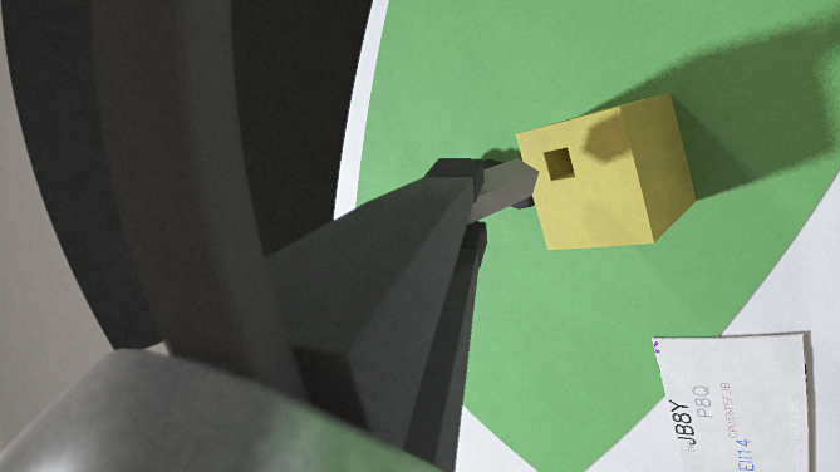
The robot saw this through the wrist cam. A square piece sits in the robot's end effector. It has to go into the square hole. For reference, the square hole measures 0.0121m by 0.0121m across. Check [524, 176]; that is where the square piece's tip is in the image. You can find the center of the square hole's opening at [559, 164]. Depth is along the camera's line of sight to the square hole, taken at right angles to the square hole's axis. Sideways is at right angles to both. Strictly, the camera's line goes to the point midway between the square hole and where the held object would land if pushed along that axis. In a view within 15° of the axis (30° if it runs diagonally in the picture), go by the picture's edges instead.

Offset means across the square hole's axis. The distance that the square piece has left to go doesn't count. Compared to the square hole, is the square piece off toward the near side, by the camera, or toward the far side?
Toward the far side, 4.1 mm.
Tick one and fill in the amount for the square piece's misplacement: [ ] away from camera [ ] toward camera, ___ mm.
Away from camera, 4.1 mm
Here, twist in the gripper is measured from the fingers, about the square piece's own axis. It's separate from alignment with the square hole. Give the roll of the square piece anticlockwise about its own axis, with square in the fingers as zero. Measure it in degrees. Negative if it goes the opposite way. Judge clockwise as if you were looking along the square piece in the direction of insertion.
-19
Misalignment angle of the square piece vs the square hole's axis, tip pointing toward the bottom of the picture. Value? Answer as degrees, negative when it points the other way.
0
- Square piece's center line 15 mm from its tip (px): [498, 187]
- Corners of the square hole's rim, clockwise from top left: [543, 152], [567, 147], [575, 176], [551, 180]
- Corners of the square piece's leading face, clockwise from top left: [517, 158], [539, 171], [532, 195], [511, 181]
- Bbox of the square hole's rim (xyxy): [543, 147, 575, 180]
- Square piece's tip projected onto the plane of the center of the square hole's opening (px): [551, 166]
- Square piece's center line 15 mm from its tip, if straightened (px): [498, 187]
